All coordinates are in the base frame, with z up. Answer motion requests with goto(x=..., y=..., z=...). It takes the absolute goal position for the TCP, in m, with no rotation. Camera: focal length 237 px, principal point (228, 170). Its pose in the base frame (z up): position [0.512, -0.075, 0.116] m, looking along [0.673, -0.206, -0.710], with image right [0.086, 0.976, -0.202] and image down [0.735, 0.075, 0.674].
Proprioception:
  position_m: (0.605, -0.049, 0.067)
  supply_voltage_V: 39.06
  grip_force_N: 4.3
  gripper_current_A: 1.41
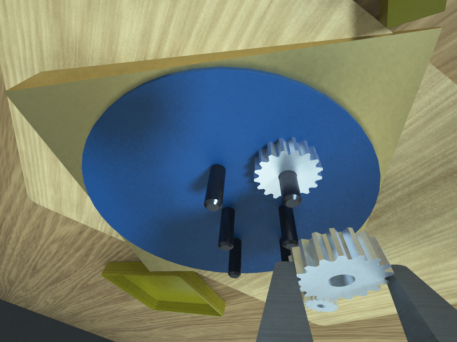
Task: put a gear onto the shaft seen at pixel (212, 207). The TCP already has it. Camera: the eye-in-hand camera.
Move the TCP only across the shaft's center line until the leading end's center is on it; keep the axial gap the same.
goto(x=0.602, y=-0.100, z=0.074)
